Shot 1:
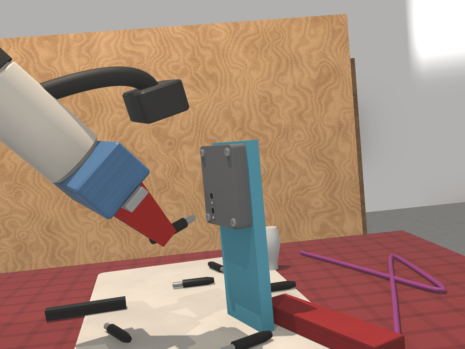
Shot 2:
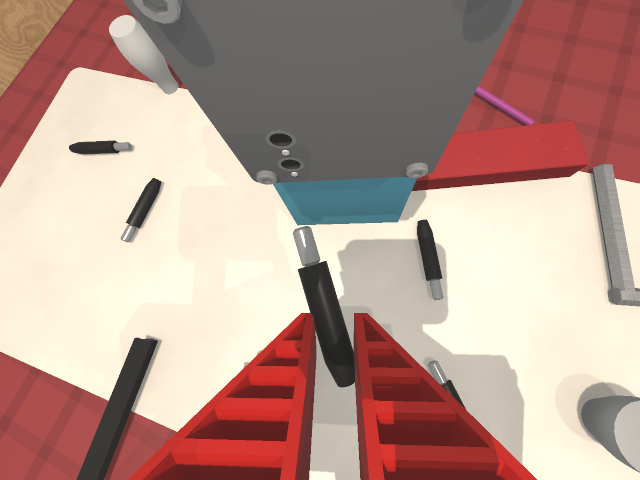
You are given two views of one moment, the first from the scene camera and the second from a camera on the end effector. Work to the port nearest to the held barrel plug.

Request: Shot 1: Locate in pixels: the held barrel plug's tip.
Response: (194, 217)

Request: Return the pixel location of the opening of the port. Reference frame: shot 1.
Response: (212, 210)

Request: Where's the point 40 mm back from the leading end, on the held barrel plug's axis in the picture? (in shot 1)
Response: (156, 238)

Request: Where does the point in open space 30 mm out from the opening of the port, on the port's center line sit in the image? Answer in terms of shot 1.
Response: (179, 216)

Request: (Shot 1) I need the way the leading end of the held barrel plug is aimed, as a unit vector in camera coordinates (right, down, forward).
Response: [0.67, -0.35, 0.65]

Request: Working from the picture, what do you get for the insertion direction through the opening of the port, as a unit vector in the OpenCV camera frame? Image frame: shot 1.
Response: [0.88, -0.11, 0.46]

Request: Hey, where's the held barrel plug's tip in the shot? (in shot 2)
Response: (301, 227)

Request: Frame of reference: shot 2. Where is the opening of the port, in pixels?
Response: (290, 164)

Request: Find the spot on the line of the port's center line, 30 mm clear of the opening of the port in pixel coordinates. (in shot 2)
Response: (287, 265)

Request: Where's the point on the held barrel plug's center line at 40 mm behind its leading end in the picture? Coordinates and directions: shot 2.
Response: (341, 365)

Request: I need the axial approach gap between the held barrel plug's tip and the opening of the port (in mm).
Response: 18.9 mm

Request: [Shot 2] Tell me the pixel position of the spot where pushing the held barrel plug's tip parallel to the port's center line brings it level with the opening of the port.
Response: (302, 167)

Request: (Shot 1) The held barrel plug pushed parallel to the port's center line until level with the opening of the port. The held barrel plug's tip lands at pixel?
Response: (214, 213)

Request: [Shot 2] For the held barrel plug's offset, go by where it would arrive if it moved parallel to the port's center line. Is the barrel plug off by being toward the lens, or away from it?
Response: Away from the lens, 1.6 mm.

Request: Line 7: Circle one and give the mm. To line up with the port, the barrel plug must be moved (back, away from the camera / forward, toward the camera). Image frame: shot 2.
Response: Forward, toward the camera, 1.6 mm

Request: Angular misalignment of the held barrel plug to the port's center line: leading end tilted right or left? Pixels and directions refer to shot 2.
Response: Left

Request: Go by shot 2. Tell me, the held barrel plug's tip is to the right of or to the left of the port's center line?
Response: Right

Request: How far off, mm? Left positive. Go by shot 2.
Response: -3.4 mm

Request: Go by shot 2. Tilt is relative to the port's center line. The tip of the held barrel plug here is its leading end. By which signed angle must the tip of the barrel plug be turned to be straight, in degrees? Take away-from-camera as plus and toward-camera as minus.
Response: +11.1°

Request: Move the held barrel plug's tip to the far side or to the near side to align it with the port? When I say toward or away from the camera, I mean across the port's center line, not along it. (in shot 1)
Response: Far side

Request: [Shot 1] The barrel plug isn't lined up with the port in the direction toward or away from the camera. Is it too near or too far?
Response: Too near
